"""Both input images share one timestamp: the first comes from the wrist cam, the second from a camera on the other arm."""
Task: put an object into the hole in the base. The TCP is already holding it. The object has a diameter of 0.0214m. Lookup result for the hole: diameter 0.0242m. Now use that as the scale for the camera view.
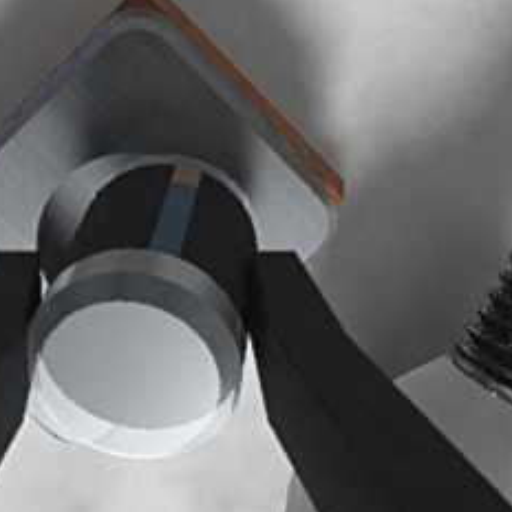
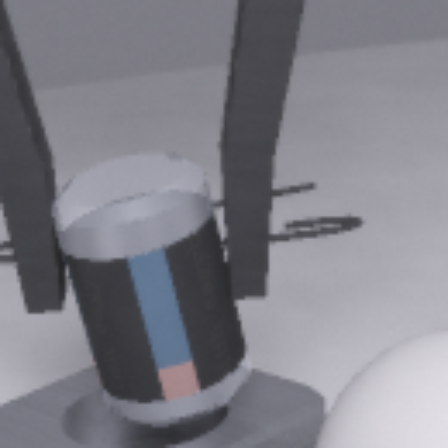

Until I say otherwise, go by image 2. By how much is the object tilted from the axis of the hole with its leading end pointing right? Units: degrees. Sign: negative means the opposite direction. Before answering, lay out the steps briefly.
Leading end at x=180, y=392
30 mm back along its center line: x=130, y=203
If it were straight, that would be at x=162, y=191
The difference has a component of 32.8 px left
At about 7.38 px/mm, that's 32.8 / 7.38 = 4.4 mm
Its back end leans asin(4.4 / 30) = 8° that way, so its leading end points right
Answer: 8
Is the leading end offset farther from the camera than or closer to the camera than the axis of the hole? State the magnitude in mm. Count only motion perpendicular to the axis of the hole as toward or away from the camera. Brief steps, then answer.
Image 2: leading end at x=180, y=392, hole at x=144, y=413
Image 1: leading end at x=173, y=228, hole at x=131, y=245
Let g be the gap along the axis, d the offset away from image 2's camera, and s the offset to the right in image 2
s ≈ 5.5 mm
In image 2 it looks 2.6 mm out along the axis: 0.91 g + 0.41 d - 0.01 s = 2.6
In image 1 it looks -2.4 mm out along the axis: 0.35 g - 0.93 d - 0.11 s = -2.4
Solving: g = 1.8 mm, d = 2.6 mm
Answer: Farther, 2.6 mm
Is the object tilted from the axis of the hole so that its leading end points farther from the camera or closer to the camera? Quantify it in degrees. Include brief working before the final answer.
If it were straight, the object would be seen about 67° from end-on
It's seen about 61° from end-on
Its back end leans 67 - 61 = 6° closer to the camera, so its leading end points farther from the camera
Answer: Farther, 6°
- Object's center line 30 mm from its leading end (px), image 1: x=134, y=359
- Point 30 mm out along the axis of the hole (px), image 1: x=124, y=351
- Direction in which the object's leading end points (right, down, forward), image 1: [0.15, -0.44, 0.88]
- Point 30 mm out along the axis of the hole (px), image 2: x=123, y=212
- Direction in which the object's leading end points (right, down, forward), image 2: [0.24, 0.83, 0.51]
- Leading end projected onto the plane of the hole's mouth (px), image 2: x=181, y=402
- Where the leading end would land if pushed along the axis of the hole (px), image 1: x=173, y=223
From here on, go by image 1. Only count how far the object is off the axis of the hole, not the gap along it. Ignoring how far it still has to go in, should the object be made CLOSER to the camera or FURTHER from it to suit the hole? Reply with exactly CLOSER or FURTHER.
FURTHER
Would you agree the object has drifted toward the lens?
Yes
